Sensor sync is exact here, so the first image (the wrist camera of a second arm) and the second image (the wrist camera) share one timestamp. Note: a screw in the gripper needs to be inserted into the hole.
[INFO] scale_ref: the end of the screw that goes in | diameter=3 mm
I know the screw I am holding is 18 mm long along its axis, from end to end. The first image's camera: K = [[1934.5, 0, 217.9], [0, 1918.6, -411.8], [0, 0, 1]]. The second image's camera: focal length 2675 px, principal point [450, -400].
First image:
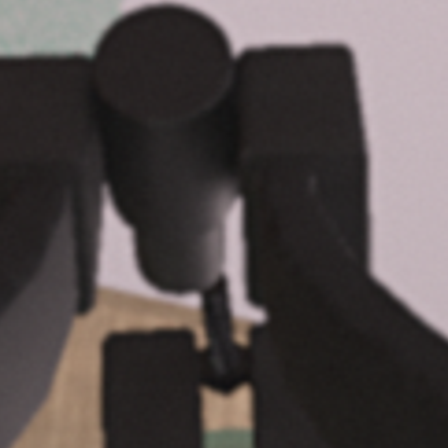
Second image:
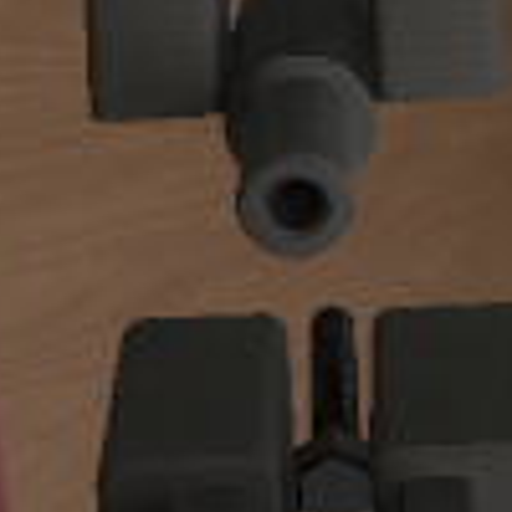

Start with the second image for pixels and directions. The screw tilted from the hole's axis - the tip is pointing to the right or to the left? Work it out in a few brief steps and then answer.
Tip at [332, 324]
10 mm back along its center line: [334, 412]
If it were straight, that would be at [330, 412]
The difference has a component of 4.9 px to the right
At about 16.51 px/mm, that's 4.9 / 16.51 = 0.3 mm
Its back end leans asin(0.3 / 10) = 2° that way, so its tip points to the left
Answer: left

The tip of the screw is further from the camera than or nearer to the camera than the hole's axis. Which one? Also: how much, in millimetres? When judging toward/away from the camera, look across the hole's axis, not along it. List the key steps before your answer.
The second image: tip at [332, 324], hole at [295, 208]
The first image: tip at [212, 281], hole at [180, 255]
Let g be the gap along the axis, d the offset away from the second image's camera, and s the offset to the right in the second image
s ≈ 2.9 mm
In the second image it looks 7.2 mm out along the axis: 0.48 g + 0.88 d - 0.01 s = 7.2
In the first image it looks 2.5 mm out along the axis: 0.48 g - 0.88 d - 0.04 s = 2.5
Solving: g = 10.3 mm, d = 2.6 mm
Answer: 2.6 mm further

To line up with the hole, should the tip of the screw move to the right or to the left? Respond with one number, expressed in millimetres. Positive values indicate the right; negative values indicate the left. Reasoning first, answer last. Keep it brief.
Tip at [332, 324], hole at [295, 208]
Gap along the axis ≈ 10.3 mm
Pushed straight in, it lands at [335, 244]
Its miss has a component of 42.1 px to the right
Scale that way ≈ 14.78 px/mm
Offset = 42.1 / 14.78 = 2.8 mm
Answer: -2.8

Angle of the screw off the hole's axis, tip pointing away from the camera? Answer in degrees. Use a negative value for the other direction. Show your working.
If it were straight, the screw would be seen about 31° from end-on
It's seen about 31° from end-on
Its back end leans 31 - 31 = 0°
Answer: 0
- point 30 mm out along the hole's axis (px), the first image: [194, 410]
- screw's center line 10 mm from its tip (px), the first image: [219, 333]
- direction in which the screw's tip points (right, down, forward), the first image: [-0.06, -0.74, -0.67]
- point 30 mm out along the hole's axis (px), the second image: [278, 466]
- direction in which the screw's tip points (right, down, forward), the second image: [-0.05, -0.27, 0.96]
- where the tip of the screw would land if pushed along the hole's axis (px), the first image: [208, 223]
